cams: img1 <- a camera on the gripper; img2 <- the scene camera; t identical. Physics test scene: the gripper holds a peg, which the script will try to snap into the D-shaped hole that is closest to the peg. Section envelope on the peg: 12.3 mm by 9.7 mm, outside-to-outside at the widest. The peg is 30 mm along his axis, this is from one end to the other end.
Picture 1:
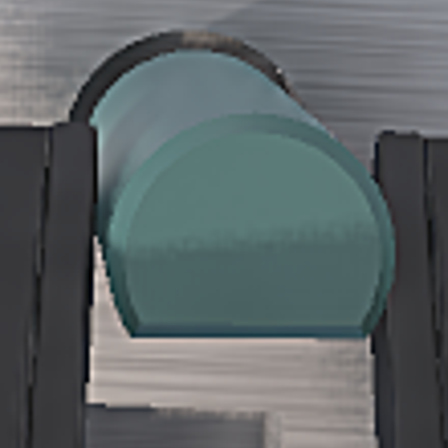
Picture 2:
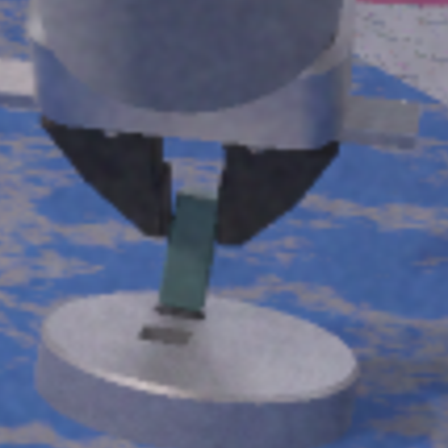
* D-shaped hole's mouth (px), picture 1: (187, 155)
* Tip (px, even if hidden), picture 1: (192, 160)
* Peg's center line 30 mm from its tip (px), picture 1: (252, 259)
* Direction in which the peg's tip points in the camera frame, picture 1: [-0.07, -0.12, 0.99]
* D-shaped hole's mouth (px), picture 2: (179, 312)
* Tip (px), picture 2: (180, 305)
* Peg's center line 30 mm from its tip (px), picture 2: (200, 194)
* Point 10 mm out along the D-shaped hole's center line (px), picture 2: (183, 275)
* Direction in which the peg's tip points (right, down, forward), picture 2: [-0.13, 0.93, 0.35]
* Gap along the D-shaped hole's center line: 0.2 cm
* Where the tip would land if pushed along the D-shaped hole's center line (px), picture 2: (179, 312)
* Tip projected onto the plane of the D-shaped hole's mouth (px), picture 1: (191, 155)

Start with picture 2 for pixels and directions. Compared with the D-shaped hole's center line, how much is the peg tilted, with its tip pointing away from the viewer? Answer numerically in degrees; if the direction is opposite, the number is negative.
0

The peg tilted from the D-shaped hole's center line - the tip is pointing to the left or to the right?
Left

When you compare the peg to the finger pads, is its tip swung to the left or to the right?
Left

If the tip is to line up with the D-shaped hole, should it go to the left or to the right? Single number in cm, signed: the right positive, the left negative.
0.0

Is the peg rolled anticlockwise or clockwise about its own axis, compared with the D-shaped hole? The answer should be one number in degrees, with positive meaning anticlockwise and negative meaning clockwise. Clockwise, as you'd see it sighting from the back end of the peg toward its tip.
2
